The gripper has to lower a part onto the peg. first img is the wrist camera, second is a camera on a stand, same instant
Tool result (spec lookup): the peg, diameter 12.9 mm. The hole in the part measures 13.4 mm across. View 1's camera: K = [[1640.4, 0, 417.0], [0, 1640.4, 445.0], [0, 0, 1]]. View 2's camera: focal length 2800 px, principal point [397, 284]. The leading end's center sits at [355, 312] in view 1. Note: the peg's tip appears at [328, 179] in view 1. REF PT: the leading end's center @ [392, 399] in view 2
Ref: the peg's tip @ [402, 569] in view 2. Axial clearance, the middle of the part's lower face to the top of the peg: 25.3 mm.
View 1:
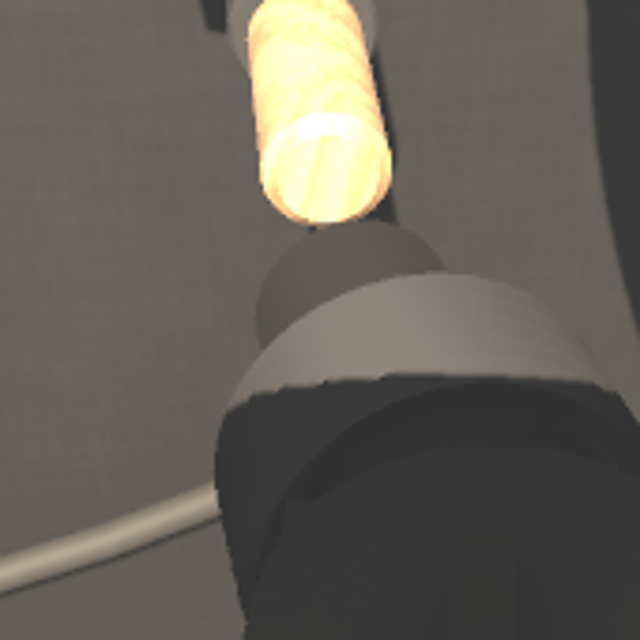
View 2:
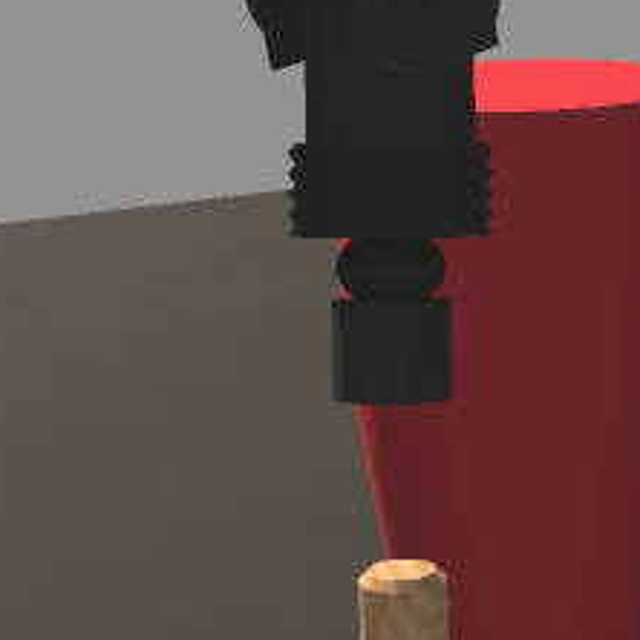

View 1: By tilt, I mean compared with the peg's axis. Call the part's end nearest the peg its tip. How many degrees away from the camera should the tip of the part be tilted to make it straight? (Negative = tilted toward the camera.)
-7.1°

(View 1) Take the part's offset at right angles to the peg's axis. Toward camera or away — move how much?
1.8 mm away from the camera.

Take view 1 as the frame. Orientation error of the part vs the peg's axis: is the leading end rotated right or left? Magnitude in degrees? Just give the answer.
left, 6.4 deg

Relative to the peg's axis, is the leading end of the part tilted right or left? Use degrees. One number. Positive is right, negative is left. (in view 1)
-6.4
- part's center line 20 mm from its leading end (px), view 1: [405, 431]
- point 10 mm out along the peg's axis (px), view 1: [337, 234]
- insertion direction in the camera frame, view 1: [-0.13, -0.63, 0.76]
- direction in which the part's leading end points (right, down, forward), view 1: [-0.22, -0.51, 0.83]
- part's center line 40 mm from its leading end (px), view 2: [390, 123]
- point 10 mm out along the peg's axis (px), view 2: [400, 503]
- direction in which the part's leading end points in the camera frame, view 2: [0.01, 1.00, 0.05]
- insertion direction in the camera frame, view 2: [0.03, 0.98, 0.22]
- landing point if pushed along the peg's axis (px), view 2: [398, 565]
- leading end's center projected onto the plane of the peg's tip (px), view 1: [329, 162]

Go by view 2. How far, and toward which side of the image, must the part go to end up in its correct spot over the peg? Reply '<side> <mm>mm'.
right 0.6mm
